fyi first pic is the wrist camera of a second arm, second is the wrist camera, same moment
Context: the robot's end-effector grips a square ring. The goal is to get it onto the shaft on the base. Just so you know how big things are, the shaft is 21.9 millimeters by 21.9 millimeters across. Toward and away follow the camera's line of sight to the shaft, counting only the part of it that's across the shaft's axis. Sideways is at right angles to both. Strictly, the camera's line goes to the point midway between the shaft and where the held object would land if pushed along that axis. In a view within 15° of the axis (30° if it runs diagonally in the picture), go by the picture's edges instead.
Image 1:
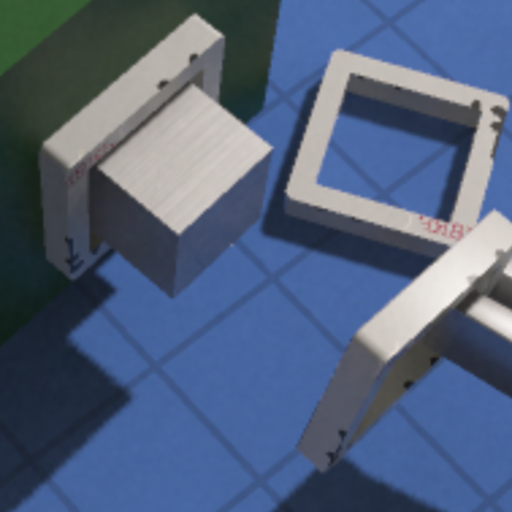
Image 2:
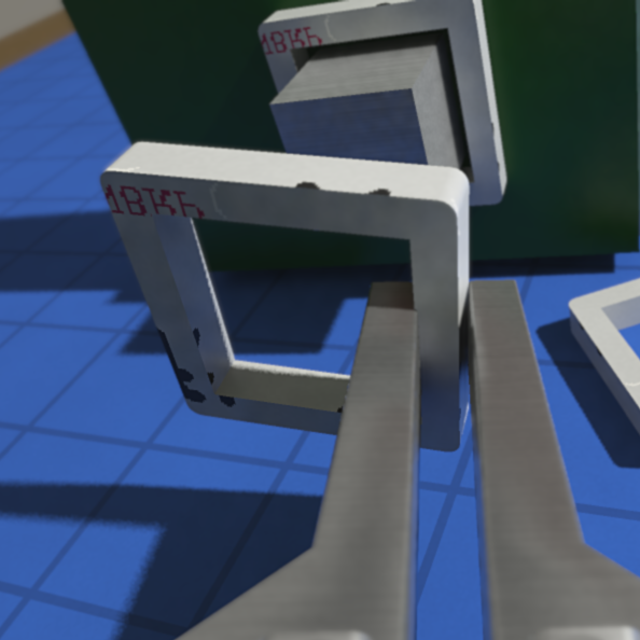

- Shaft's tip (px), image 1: (221, 226)
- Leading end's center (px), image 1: (392, 332)
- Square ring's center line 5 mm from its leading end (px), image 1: (416, 352)
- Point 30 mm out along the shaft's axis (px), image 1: (362, 341)
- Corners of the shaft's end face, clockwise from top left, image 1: (178, 234), (272, 148), (260, 218), (173, 300)
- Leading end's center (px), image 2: (316, 292)
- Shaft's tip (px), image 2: (358, 165)
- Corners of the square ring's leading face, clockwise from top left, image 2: (127, 139), (469, 167), (468, 416), (211, 379)
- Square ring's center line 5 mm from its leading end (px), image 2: (302, 320)
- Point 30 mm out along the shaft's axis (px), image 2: (289, 283)
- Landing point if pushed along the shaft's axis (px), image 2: (385, 162)
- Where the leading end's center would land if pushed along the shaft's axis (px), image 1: (240, 208)
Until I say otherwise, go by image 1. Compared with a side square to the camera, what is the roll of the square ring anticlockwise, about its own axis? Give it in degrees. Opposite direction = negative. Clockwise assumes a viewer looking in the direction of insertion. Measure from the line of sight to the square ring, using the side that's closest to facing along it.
-36
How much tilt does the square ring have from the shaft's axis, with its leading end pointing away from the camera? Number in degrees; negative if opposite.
-1
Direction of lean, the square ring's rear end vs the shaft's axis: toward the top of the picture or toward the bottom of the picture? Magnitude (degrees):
1° down
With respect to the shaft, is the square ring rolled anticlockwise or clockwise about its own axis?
Clockwise
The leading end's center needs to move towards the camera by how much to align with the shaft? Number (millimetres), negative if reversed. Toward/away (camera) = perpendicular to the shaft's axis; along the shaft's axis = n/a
2
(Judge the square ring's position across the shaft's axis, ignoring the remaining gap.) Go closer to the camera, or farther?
Closer.
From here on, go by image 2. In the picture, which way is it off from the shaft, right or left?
right
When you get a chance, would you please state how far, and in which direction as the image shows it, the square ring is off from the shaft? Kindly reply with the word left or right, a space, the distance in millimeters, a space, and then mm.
right 3 mm
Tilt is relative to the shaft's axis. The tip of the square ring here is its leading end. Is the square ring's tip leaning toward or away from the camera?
It's leaning toward the camera.
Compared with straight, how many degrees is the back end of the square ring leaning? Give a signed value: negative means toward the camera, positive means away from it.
+2°
